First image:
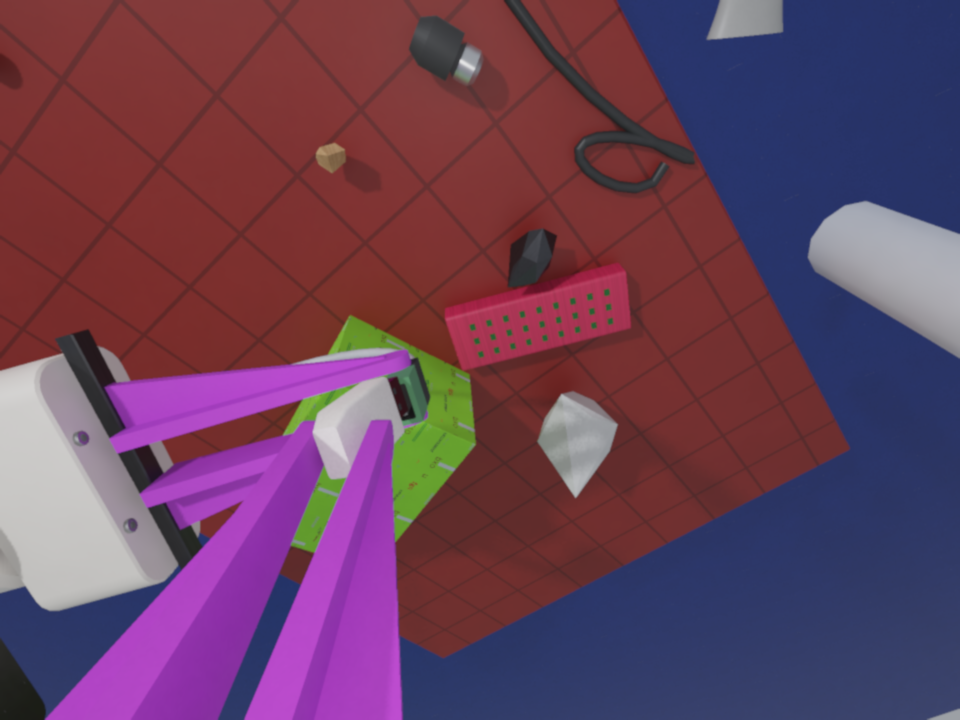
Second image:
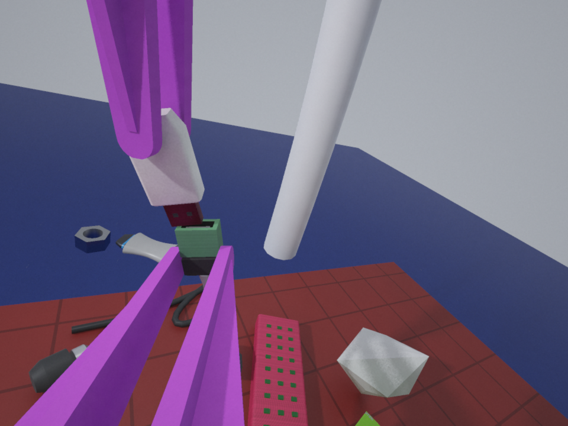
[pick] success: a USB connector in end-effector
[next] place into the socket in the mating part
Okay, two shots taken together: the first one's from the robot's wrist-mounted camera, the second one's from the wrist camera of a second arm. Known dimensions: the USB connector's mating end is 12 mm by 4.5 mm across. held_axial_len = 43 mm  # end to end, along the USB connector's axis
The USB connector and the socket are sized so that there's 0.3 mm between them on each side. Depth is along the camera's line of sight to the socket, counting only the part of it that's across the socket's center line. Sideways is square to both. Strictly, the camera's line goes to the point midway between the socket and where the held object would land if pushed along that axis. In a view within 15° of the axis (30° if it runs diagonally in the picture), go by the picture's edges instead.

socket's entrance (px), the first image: (403, 402)
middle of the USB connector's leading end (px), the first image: (397, 394)
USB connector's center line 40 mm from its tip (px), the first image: (339, 447)
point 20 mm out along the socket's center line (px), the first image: (391, 428)
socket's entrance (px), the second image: (198, 224)
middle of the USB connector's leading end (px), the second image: (187, 222)
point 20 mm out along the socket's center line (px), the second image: (190, 178)
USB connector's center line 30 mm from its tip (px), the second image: (162, 153)
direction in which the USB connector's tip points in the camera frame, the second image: [0.07, 0.78, 0.63]
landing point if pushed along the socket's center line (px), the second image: (188, 225)
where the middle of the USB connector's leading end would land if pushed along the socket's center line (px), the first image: (398, 392)

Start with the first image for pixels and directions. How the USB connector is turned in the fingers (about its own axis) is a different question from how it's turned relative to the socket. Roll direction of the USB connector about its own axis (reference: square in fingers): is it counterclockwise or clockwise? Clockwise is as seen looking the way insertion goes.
counterclockwise

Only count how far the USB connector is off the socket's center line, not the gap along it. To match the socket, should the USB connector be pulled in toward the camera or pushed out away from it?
Pushed out

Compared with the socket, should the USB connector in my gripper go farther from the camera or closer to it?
It should go farther from the camera.

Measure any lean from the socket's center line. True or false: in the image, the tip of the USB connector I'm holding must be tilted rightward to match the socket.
False

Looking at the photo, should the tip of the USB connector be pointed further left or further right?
It should be pointed further left.

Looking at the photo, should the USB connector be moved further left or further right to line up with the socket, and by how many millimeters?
Further right, 3 mm

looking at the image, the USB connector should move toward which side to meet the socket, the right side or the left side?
the right side

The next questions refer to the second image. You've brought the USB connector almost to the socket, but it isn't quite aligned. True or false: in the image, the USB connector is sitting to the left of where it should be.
True

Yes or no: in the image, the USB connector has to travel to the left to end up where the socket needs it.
No

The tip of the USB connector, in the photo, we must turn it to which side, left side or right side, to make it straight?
left

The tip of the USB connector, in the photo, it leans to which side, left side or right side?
right
